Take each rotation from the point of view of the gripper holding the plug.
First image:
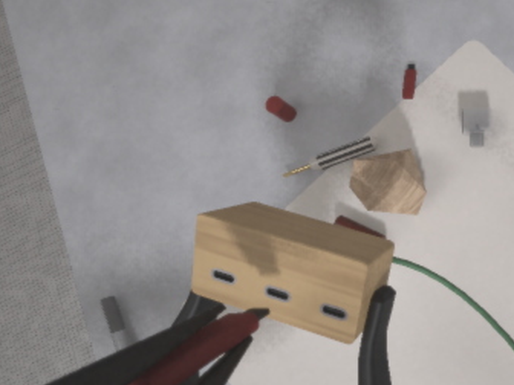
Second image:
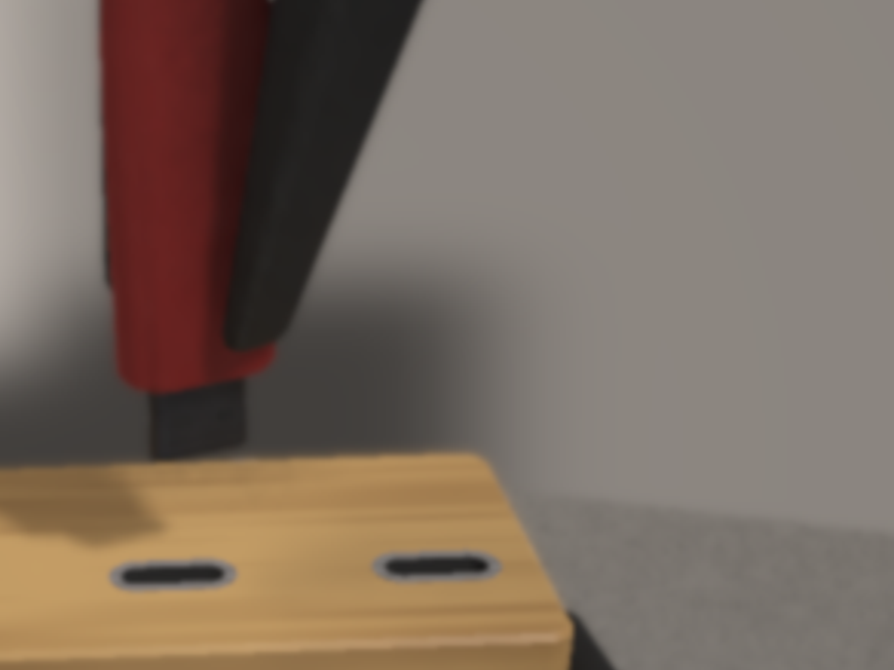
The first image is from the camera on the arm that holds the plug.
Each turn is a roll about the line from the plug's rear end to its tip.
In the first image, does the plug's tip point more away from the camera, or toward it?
Away
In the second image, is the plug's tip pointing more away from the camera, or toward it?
Away
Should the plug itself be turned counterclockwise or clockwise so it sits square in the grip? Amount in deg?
26° counterclockwise
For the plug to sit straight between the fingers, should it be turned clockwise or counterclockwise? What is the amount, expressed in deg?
26° counterclockwise
